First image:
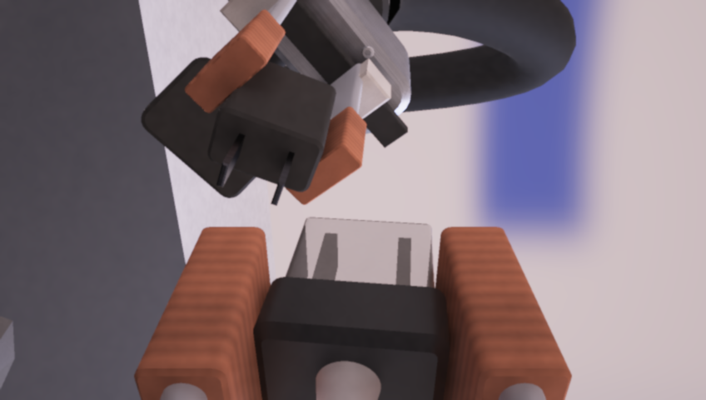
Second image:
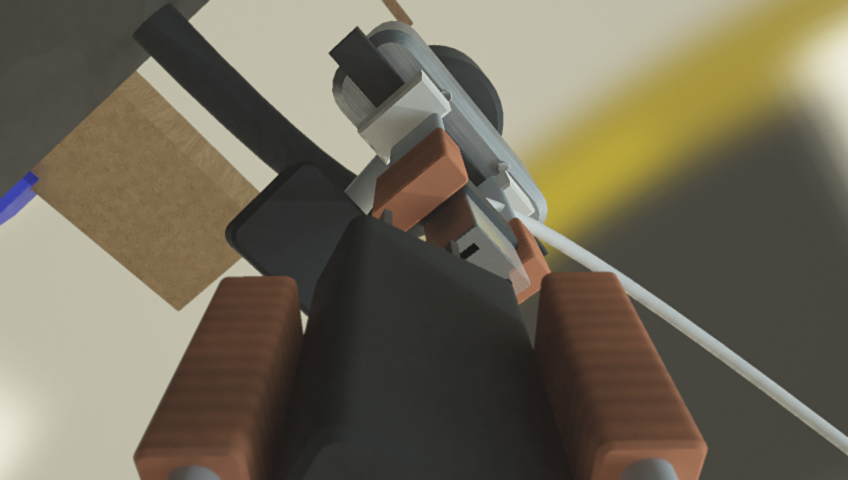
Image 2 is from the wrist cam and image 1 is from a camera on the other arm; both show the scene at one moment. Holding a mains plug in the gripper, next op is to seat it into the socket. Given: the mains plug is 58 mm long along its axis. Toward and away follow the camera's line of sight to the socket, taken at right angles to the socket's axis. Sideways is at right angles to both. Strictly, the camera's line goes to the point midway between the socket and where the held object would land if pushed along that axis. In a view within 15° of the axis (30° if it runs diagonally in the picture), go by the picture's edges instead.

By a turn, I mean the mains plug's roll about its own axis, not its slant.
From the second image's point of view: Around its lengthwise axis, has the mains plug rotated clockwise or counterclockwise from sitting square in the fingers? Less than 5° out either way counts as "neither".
Clockwise

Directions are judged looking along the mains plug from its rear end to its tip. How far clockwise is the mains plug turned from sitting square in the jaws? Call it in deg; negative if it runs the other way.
+29

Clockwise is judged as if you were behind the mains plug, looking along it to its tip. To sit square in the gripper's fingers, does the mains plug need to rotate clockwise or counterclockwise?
Counterclockwise
